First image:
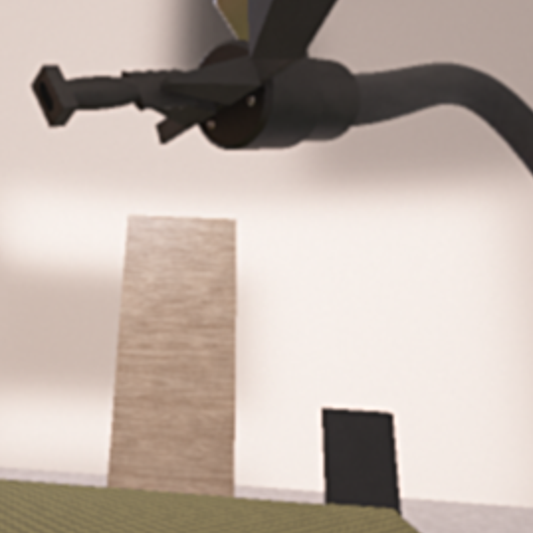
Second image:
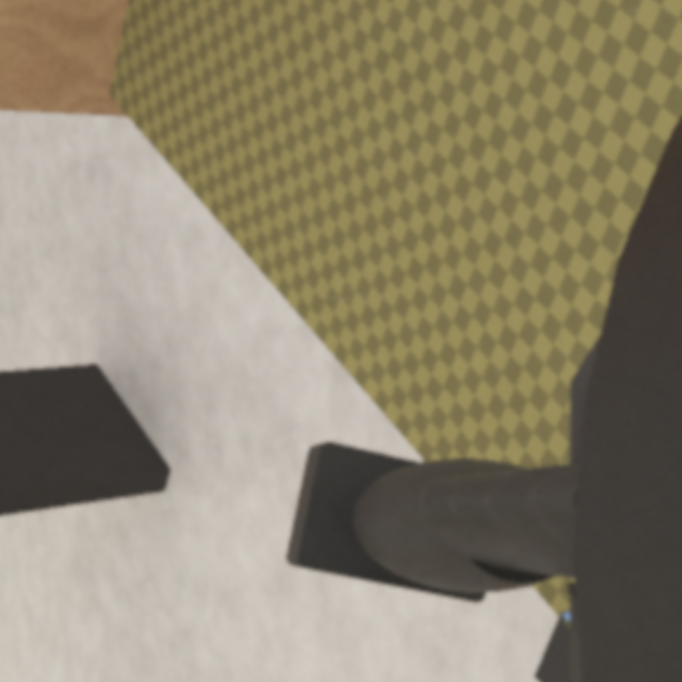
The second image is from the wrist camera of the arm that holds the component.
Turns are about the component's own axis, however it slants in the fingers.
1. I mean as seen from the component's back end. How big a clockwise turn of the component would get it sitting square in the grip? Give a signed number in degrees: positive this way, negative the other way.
-12
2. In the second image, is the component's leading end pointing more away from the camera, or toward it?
Away
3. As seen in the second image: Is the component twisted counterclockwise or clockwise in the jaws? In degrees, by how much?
Clockwise, 12 deg
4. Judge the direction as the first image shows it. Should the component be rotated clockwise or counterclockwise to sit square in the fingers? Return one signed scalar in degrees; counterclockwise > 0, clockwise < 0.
-12
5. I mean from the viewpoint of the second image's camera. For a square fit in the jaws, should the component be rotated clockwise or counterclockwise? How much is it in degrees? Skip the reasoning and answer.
Counterclockwise, 12 deg
